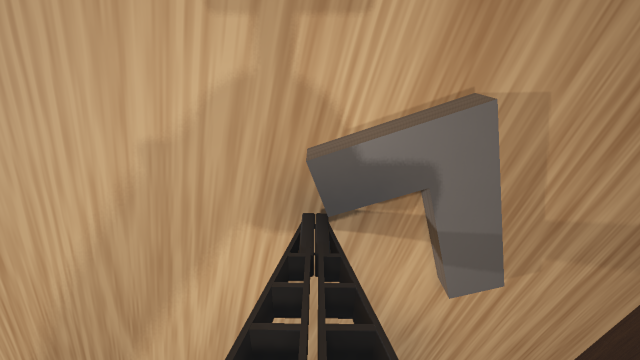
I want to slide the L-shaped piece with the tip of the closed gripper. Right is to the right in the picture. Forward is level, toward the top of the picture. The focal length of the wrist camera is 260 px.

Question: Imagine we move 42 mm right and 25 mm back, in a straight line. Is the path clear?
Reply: Yes.

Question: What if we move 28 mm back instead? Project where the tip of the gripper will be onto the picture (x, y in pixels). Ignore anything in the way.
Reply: (315, 265)
